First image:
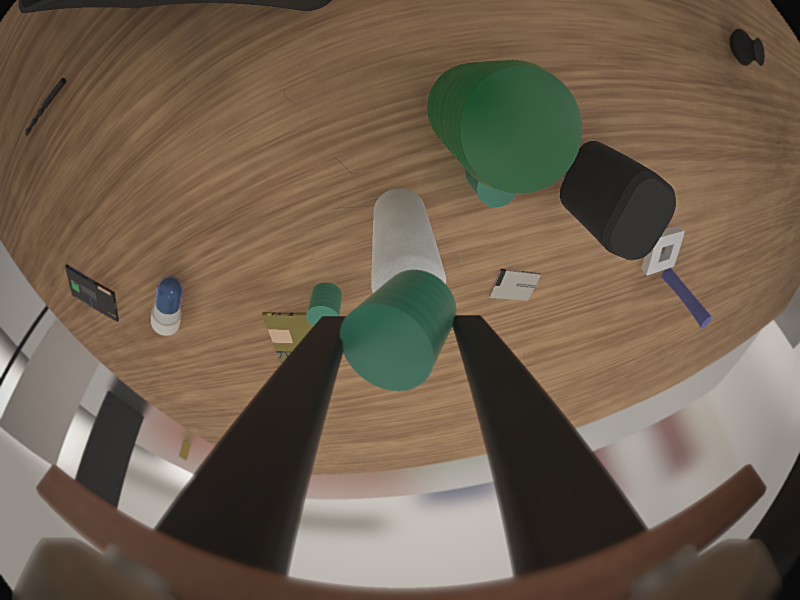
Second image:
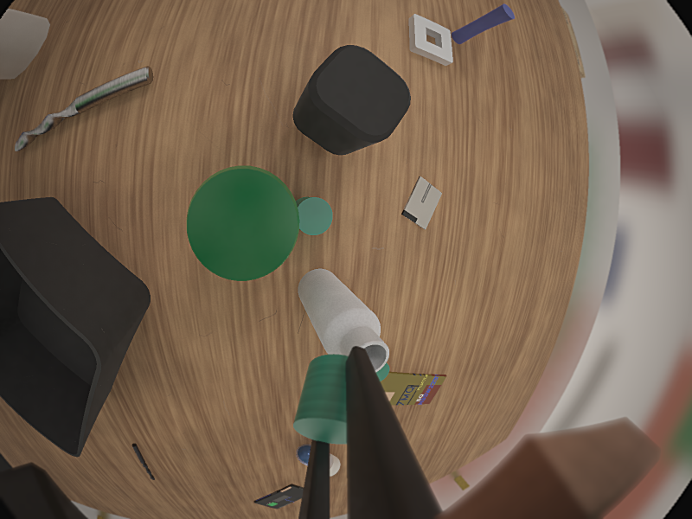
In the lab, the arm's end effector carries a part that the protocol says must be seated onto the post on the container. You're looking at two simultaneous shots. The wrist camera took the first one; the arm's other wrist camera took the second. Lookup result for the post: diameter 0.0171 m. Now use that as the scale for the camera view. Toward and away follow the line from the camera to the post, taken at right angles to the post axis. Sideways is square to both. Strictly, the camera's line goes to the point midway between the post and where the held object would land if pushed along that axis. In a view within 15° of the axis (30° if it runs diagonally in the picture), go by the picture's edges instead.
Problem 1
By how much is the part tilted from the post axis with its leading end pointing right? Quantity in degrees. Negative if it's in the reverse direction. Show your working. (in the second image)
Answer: Leading end at (338, 372)
20 mm back along its center line: (329, 426)
If it were straight, that would be at (361, 413)
The difference has a component of 35.0 px left
At about 3.49 px/mm, that's 35.0 / 3.49 = 10.0 mm
Its rear end leans asin(10.0 / 20) = 30° that way, so its leading end points right
Answer: 30
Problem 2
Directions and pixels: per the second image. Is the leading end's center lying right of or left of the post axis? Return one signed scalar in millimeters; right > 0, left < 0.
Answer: -12.1
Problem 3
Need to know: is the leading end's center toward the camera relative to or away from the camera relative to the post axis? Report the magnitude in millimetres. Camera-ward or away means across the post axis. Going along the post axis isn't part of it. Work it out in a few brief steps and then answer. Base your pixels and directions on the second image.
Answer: The second image: leading end at (338, 372), post at (370, 359)
The first image: leading end at (418, 306), post at (413, 324)
Let g be the gap along the axis, d the offset away from the second image's camera, and s the offset to the right in the second image
s ≈ -12.1 mm
In the second image it looks -2.7 mm out along the axis: 0.7 g + 0.71 d + 0.06 s = -2.7
In the first image it looks 1.6 mm across the axis (right is positive): -0.77 d + 0.64 s = 1.6
Solving: g = 9.5 mm, d = -12.1 mm
Answer: toward, 12.1 mm
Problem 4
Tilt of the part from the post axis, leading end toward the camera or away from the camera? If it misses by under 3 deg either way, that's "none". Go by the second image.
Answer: toward
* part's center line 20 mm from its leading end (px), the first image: (388, 345)
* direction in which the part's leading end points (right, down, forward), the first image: [0.37, -0.37, 0.85]
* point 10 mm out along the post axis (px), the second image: (381, 374)
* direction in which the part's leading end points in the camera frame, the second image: [0.12, -0.50, 0.86]
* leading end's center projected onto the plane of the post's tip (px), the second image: (330, 356)
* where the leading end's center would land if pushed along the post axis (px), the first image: (414, 283)
